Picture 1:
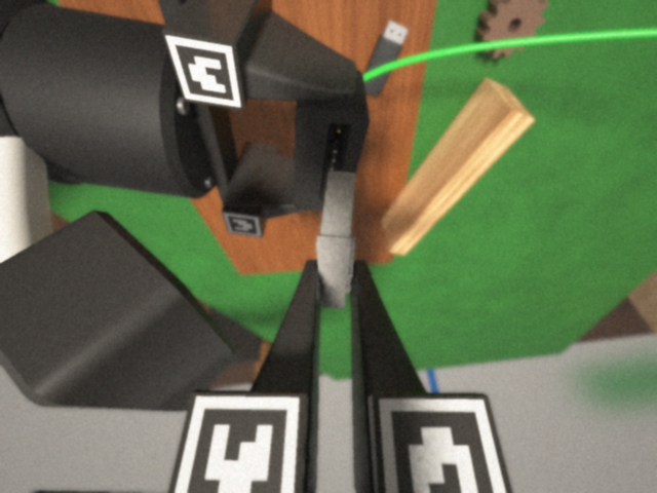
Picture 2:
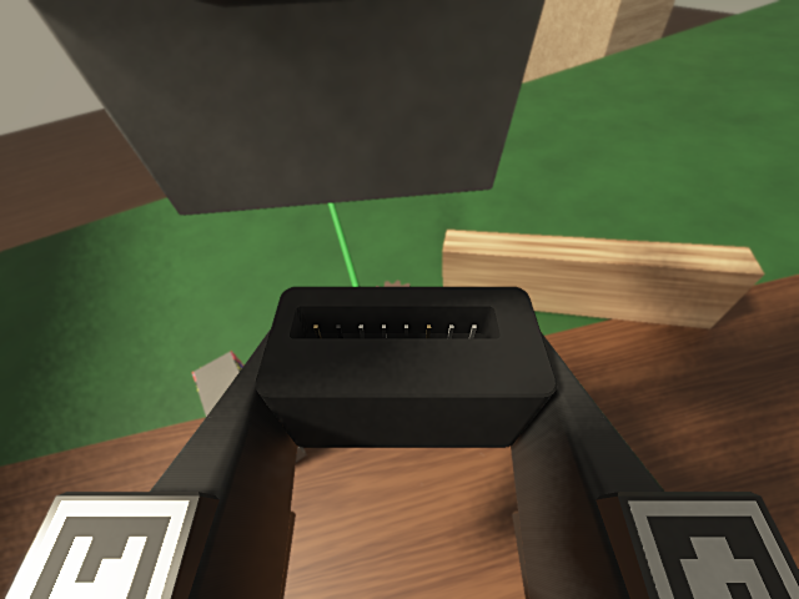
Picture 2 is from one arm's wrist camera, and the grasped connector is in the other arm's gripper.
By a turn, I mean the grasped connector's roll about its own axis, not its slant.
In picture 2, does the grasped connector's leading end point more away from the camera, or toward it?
away
